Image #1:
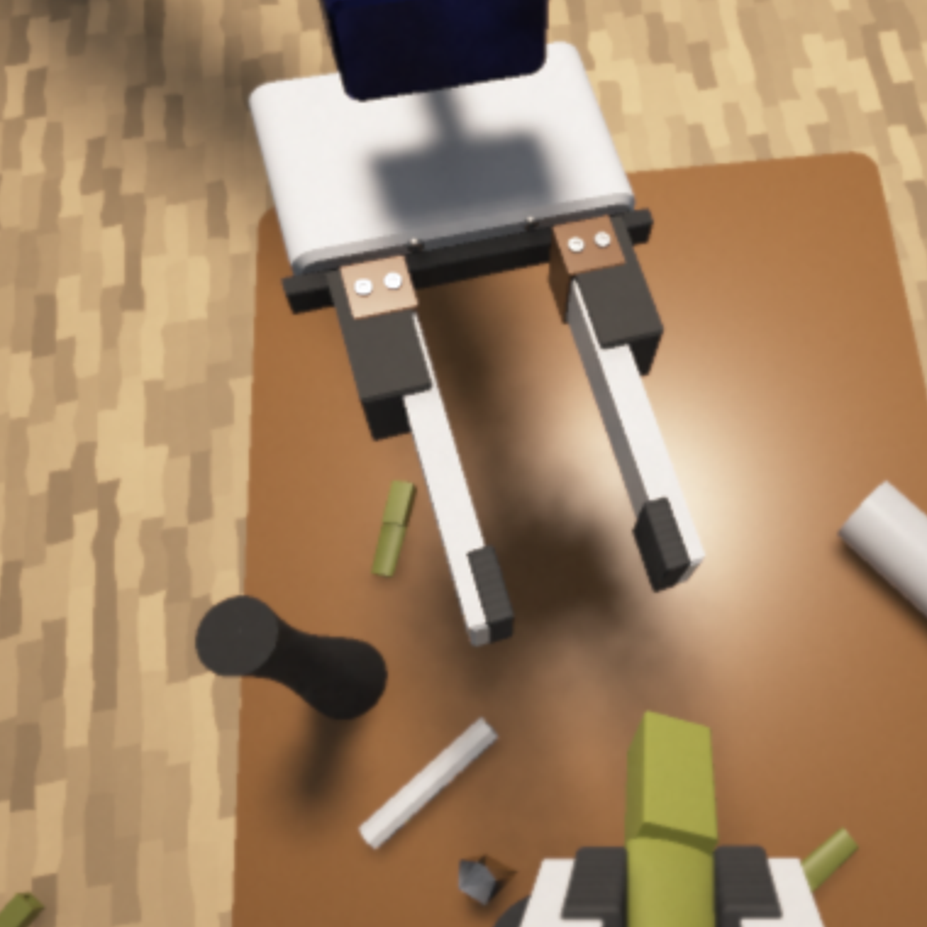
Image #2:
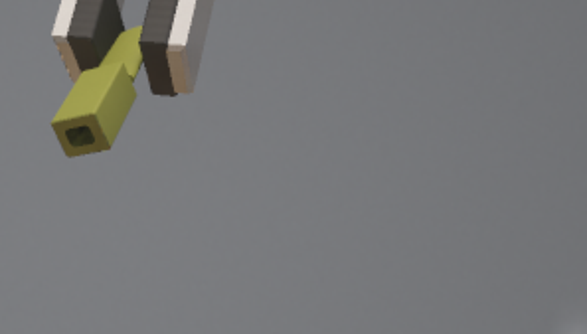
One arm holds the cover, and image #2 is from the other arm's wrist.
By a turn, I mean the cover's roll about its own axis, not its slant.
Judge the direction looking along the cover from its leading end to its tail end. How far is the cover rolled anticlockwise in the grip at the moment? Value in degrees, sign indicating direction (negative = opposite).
20

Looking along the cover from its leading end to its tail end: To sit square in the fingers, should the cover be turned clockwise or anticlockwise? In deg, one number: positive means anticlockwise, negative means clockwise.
-20
